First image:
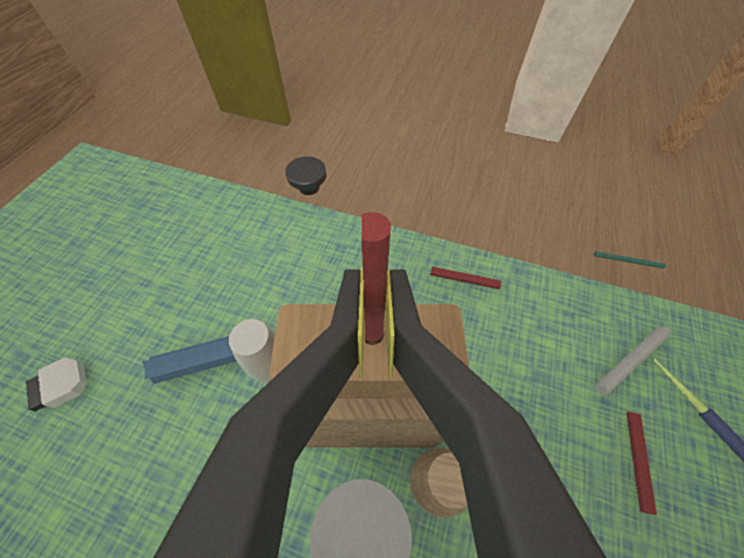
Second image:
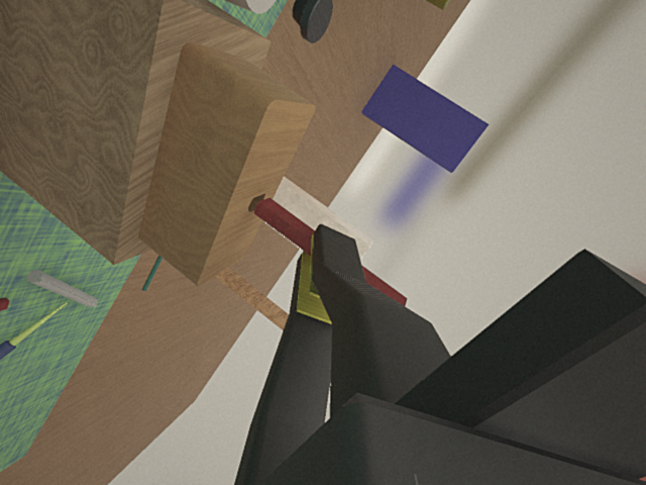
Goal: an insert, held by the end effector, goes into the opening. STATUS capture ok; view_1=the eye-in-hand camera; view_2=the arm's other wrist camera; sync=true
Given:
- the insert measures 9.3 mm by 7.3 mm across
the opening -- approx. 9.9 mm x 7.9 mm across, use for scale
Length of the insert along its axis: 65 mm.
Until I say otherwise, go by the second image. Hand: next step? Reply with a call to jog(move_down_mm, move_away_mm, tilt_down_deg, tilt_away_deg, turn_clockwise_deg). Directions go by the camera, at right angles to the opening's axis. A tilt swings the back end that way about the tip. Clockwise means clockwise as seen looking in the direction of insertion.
jog(0.2, -0.2, 0, 0, 0)
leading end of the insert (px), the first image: (372, 330)
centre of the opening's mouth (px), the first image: (372, 333)
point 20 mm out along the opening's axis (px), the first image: (372, 312)
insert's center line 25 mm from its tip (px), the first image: (372, 302)
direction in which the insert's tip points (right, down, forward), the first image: [0.00, 0.52, 0.85]
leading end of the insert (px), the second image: (262, 204)
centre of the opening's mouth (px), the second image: (256, 201)
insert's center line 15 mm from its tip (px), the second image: (292, 227)
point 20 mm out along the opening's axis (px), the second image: (297, 231)
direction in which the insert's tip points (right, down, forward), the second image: [-0.80, -0.59, 0.12]
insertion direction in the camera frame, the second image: [-0.80, -0.59, 0.12]
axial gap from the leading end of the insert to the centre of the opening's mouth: 2 mm
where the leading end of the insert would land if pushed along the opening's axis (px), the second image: (257, 201)
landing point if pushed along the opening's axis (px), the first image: (372, 332)
